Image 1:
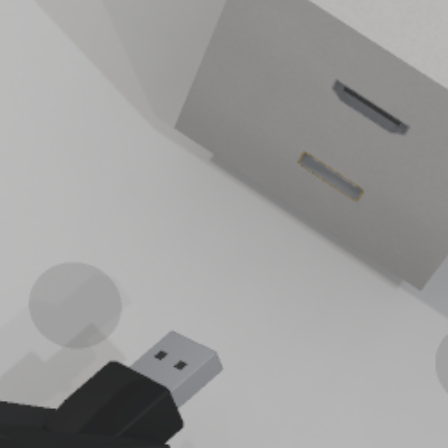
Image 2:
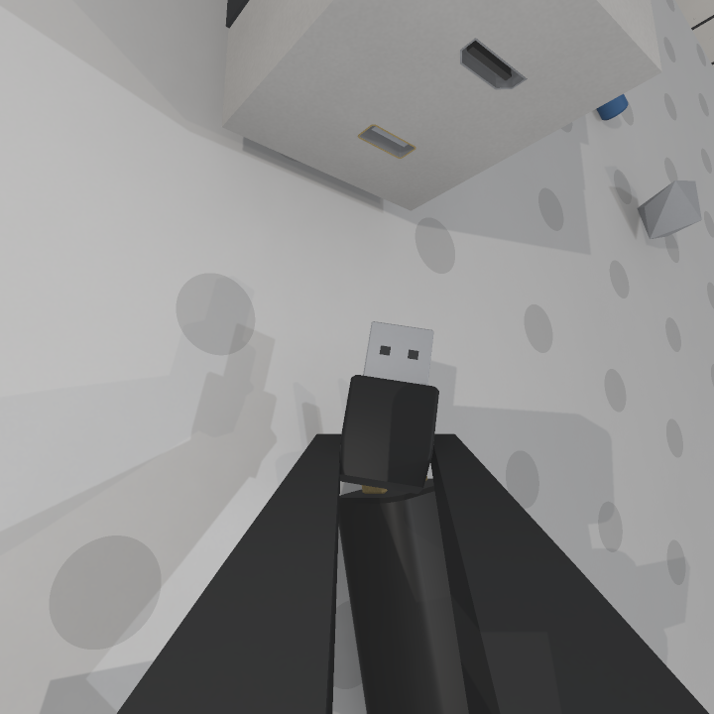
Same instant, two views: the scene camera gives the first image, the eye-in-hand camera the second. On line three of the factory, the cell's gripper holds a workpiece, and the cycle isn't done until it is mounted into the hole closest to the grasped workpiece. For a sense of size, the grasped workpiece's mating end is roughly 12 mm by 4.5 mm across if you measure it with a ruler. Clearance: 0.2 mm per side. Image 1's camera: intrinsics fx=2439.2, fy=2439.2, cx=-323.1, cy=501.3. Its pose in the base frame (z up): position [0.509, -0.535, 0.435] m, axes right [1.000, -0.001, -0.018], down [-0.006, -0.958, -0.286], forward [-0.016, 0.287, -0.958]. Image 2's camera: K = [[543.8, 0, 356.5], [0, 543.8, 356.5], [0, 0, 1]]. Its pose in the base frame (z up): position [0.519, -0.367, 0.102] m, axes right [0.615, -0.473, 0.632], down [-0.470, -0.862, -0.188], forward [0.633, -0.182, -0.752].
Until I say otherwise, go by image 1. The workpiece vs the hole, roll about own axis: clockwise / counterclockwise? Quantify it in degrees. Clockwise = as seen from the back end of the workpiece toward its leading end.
39° counterclockwise

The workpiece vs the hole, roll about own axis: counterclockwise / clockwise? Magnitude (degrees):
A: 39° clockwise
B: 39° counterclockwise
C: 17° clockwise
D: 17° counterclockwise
B

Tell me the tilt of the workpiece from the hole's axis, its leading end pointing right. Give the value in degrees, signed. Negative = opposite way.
11

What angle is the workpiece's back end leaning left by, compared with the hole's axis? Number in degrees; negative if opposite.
11

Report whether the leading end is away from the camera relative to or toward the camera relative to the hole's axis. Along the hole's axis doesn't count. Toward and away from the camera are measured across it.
Toward

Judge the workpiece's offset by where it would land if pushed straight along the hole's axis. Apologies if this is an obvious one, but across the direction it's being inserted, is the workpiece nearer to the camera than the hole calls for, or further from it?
nearer

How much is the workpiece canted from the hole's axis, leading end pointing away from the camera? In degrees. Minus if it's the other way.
-1

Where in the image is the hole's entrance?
(330, 176)

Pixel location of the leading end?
(197, 349)

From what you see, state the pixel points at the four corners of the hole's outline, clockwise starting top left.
(305, 152), (362, 189), (356, 200), (299, 163)

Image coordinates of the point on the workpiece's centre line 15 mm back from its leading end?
(136, 402)

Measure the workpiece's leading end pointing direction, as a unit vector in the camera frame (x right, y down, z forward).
[0.75, -0.63, 0.17]

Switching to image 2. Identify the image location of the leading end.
(401, 329)

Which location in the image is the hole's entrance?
(387, 142)

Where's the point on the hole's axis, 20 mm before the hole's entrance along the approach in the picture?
(388, 225)

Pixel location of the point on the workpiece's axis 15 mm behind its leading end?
(391, 403)

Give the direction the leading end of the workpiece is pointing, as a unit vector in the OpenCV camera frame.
[0.16, -0.92, 0.36]

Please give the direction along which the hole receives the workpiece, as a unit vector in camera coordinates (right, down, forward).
[0.00, -0.97, 0.24]

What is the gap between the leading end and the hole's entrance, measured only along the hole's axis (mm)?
43.8

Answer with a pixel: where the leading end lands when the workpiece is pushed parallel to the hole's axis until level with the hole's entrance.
(397, 133)

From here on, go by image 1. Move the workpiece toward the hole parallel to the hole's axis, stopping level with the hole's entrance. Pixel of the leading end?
(334, 167)
